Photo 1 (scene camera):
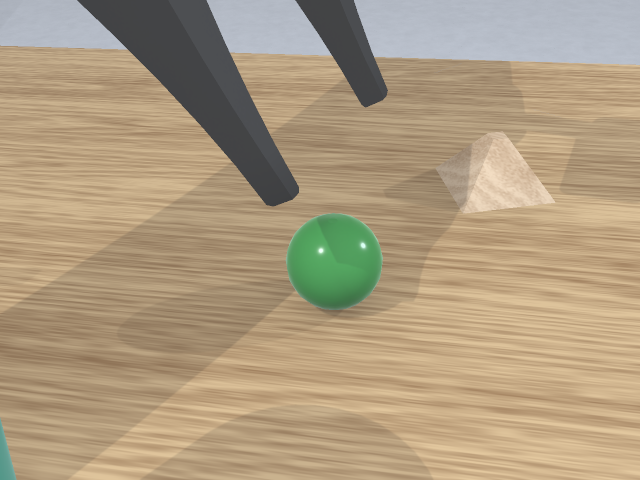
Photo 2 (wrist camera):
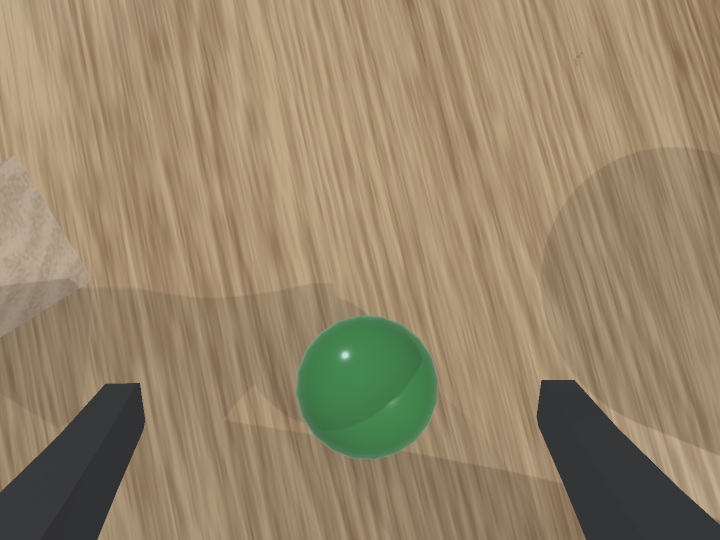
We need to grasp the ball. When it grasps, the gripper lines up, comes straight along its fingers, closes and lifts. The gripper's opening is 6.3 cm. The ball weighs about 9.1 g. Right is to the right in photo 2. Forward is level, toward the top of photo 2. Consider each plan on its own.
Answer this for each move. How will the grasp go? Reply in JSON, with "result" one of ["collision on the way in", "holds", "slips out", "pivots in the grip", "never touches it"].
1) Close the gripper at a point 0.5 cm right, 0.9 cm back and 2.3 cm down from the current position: {"result": "never touches it"}
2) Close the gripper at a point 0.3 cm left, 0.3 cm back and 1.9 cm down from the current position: {"result": "never touches it"}
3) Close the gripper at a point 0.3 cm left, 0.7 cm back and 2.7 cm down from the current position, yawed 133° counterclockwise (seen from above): {"result": "slips out"}
